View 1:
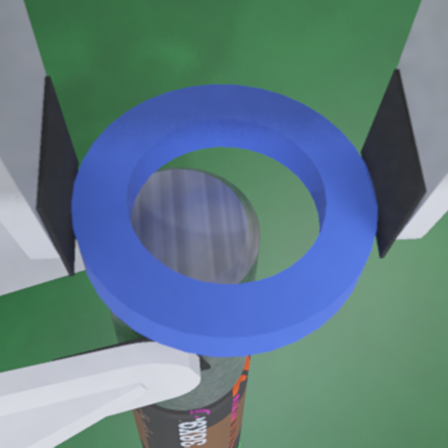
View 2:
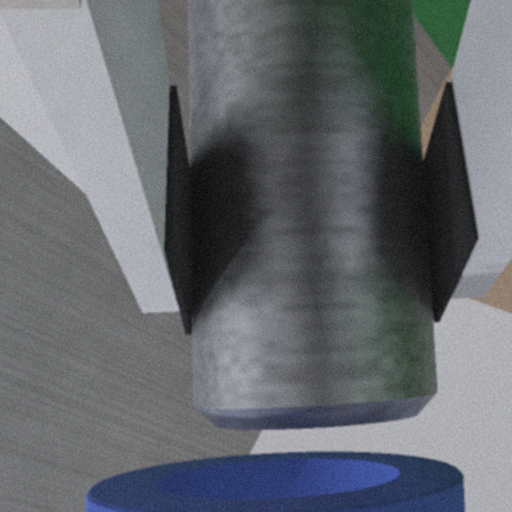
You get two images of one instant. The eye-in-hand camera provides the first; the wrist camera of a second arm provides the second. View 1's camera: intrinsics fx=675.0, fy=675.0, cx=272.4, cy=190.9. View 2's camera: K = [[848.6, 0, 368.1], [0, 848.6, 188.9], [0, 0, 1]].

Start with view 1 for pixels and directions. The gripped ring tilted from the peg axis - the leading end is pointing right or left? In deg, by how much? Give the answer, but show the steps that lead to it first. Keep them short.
Leading end at (226, 220)
10 mm back along its center line: (229, 175)
If it were straight, that would be at (227, 174)
The difference has a component of 1.2 px right
At about 8.38 px/mm, that's 1.2 / 8.38 = 0.1 mm
Its rear end leans asin(0.1 / 10) = 1° that way, so its leading end points left
Answer: Left, 1°

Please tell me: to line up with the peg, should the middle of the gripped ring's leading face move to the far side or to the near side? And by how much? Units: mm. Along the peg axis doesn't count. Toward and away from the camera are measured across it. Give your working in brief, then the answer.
View 1: leading end at (226, 220), peg at (177, 224)
View 2: leading end at (279, 476), peg at (317, 419)
Let g be the gap along the axis, d the offset away from view 1's camera, and s the offset to the right in view 1
s ≈ 6.6 mm
In view 1 it looks 0.1 mm out along the axis: 0.55 g + 0.84 d - 0.05 s = 0.1
In view 2 it looks 5.4 mm out along the axis: 1.0 g - 0.01 d - 0.08 s = 5.4
Solving: g = 5.9 mm, d = -3.3 mm
Answer: Far side, 3.3 mm

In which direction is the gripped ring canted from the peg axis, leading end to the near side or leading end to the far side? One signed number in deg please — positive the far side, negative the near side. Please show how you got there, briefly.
Leading end at (226, 220)
10 mm back along its center line: (229, 175)
If it were straight, that would be at (227, 174)
The difference has a component of 1.1 px to the near side
At about 6.68 px/mm, that's 1.1 / 6.68 = 0.2 mm
Its rear end leans asin(0.2 / 10) = 1° that way, so its leading end points to the far side
Answer: 1
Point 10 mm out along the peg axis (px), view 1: (174, 182)
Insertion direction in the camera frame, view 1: [-0.08, 0.59, 0.81]
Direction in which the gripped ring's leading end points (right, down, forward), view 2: [-0.03, -0.98, 0.17]
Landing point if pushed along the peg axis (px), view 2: (277, 416)
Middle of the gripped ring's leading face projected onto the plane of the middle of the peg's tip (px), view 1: (225, 244)

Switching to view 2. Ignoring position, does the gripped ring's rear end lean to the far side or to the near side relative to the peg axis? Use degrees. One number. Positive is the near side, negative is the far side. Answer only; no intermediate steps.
-1

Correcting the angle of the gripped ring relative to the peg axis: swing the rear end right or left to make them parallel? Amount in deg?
Right, 1°
